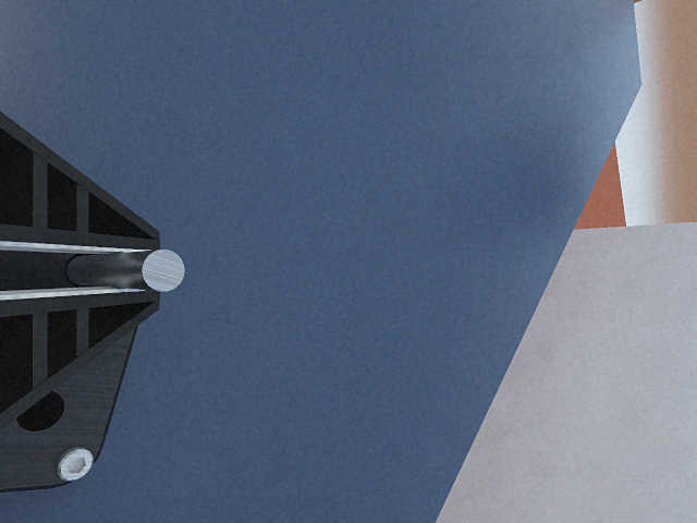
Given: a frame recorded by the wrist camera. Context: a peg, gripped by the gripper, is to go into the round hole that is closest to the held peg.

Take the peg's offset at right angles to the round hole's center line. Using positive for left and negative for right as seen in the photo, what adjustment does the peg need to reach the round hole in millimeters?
-1 mm
